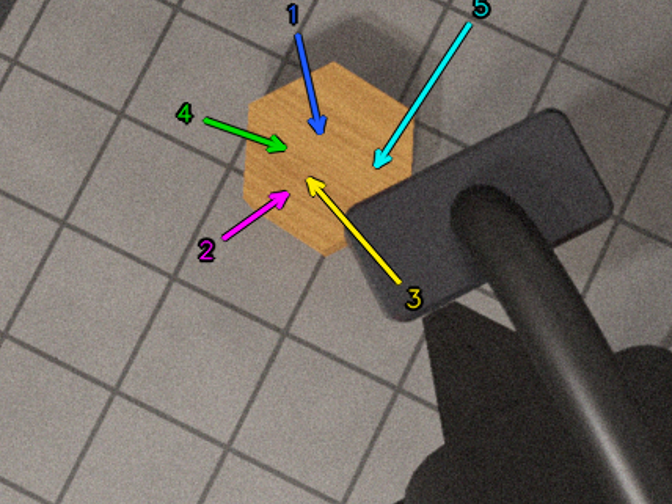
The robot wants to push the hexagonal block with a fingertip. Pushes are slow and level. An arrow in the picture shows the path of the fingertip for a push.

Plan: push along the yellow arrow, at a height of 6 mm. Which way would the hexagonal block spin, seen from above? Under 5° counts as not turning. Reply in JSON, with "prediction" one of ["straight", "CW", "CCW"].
{"prediction": "CW"}
